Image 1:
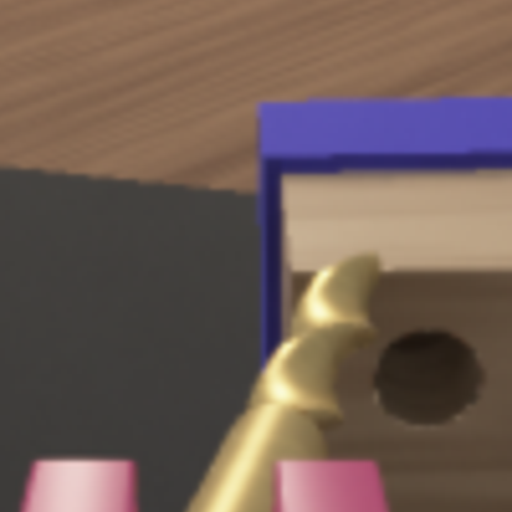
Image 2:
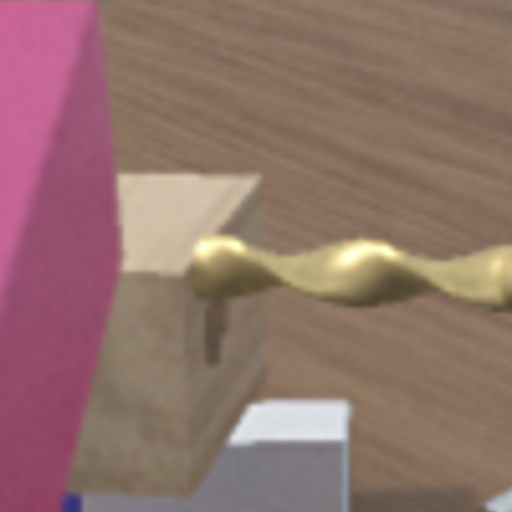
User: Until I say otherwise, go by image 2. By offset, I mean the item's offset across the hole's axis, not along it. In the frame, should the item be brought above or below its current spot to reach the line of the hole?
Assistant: Below

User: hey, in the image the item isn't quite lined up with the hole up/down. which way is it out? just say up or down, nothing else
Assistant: up

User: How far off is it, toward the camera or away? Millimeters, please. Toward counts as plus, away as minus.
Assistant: +10.7 mm

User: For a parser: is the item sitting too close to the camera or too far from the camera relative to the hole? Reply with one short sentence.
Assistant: It is too close to the camera.

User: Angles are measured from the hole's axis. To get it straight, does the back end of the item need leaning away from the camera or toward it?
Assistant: Away from the camera

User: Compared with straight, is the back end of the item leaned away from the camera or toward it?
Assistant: Toward the camera

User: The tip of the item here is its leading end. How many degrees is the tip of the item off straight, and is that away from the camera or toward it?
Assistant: 13°, away from the camera
